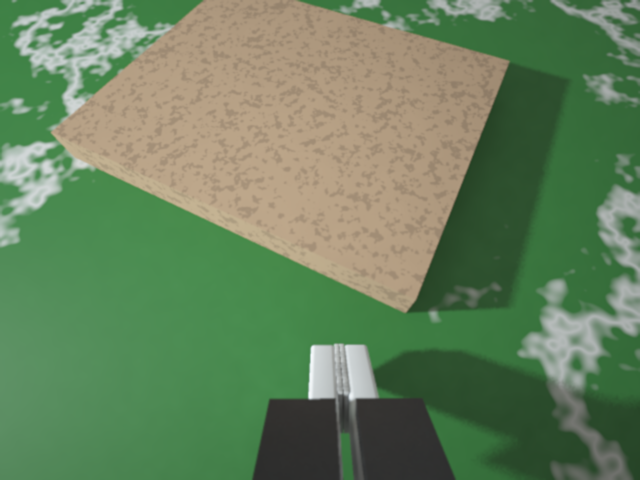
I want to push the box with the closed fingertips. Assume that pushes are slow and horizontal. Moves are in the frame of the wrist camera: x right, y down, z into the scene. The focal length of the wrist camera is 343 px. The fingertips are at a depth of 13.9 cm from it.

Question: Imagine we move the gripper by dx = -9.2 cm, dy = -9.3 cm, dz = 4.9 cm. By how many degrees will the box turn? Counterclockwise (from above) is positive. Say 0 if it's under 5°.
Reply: -11

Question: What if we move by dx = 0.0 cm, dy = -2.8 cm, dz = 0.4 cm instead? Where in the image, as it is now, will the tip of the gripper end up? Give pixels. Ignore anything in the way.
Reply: [338, 289]
